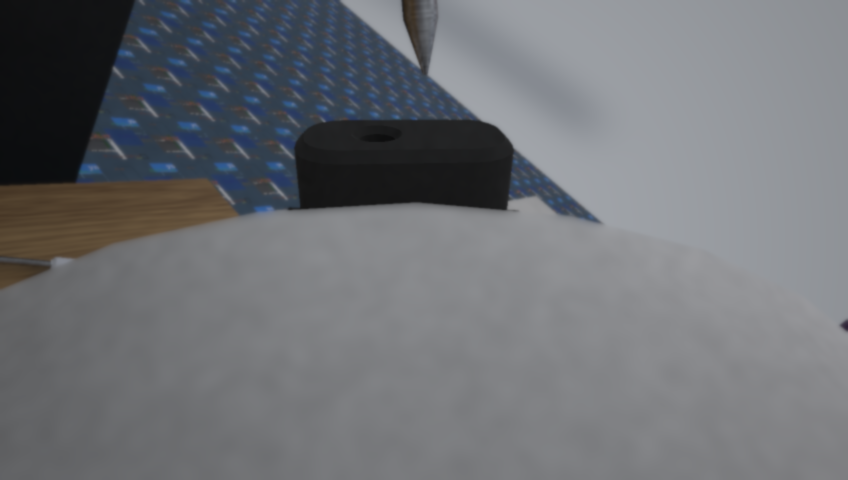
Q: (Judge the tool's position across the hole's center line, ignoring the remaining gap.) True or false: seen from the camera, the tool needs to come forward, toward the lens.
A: False

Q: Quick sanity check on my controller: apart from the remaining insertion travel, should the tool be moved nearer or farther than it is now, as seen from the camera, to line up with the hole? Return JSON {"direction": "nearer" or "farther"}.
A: {"direction": "farther"}

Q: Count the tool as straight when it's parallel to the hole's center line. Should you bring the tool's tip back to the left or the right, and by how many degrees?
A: The left, 6°

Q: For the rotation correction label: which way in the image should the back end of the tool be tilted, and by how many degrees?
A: Right, 6°

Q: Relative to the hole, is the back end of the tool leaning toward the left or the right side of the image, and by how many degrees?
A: Toward the left side, 6 degrees

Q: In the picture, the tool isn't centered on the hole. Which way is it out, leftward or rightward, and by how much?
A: Rightward, 7.1 mm

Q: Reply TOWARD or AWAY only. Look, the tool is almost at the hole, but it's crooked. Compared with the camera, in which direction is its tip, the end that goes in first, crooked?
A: TOWARD
